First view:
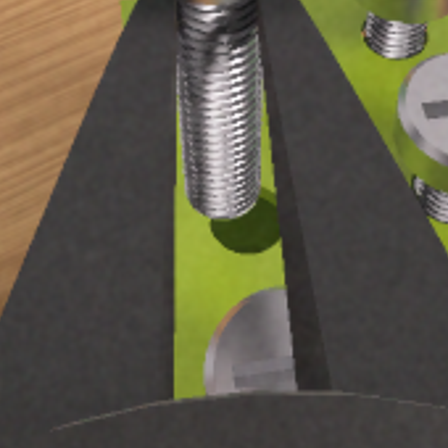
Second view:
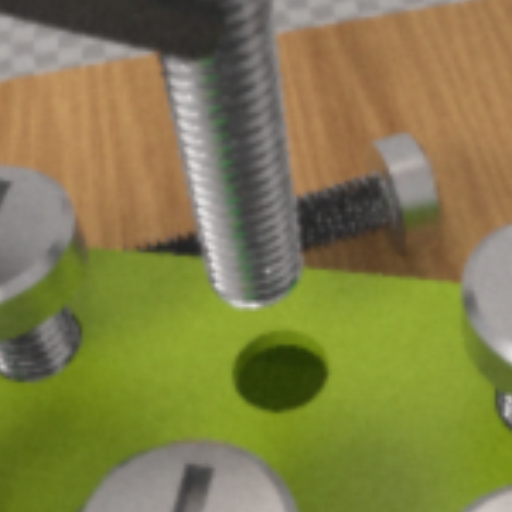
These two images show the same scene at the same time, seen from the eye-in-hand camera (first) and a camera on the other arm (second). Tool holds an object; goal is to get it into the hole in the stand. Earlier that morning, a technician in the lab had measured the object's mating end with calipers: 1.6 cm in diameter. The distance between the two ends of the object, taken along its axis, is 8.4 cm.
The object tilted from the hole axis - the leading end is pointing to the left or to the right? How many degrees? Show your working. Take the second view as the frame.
Leading end at [255, 273]
30 mm back along its center line: [234, 145]
If it were straight, that would be at [230, 146]
The difference has a component of 3.5 px to the right
At about 6.91 px/mm, that's 3.5 / 6.91 = 0.5 mm
Its tail end leans asin(0.5 / 30) = 1° that way, so its leading end points to the left
=> 1° left

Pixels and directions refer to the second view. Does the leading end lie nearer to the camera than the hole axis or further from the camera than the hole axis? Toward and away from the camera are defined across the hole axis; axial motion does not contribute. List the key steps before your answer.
The second view: leading end at [255, 273], hole at [280, 369]
The first view: leading end at [222, 187], hole at [247, 218]
Let g be the gap along the axis, d the offset away from the second view's camera, and s the offset to the right in the second view
s ≈ -1.1 mm
In the second view it looks 16.6 mm out along the axis: 0.55 g + 0.84 d = 16.6
In the first view it looks 5.9 mm out along the axis: 0.49 g - 0.46 d + 0.74 s = 5.9
Solving: g = 20.0 mm, d = 6.7 mm
=> Further

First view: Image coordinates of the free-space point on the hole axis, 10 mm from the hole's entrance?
[248, 194]

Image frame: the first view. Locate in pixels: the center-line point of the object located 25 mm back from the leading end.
[220, 115]

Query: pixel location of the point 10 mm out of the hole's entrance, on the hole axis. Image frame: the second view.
[274, 338]

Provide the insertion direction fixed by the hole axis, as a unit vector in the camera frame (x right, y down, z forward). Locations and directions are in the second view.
[0.06, 0.64, 0.77]

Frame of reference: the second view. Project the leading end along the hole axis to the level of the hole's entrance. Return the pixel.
[268, 340]

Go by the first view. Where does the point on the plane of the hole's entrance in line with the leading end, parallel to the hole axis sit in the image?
[223, 235]
